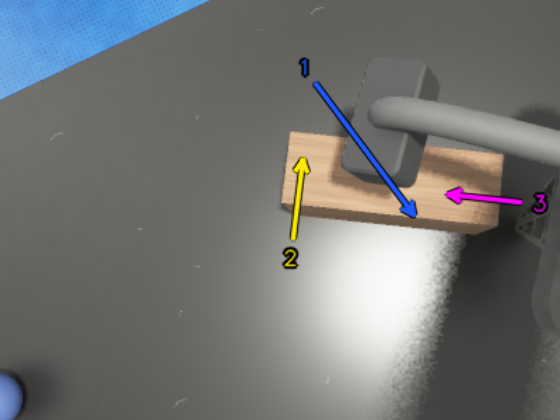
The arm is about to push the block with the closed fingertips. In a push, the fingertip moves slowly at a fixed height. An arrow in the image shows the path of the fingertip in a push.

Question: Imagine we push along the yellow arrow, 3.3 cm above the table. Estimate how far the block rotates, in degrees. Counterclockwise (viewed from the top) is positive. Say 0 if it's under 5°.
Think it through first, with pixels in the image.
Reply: The push goes from (293, 238) to (302, 159).
In the image, it goes mostly up.
The center of mass is at (390, 187).
The push's line passes left of the center of mass.
Pushing up, left of the center of mass, turns it clockwise.
Answer: -27
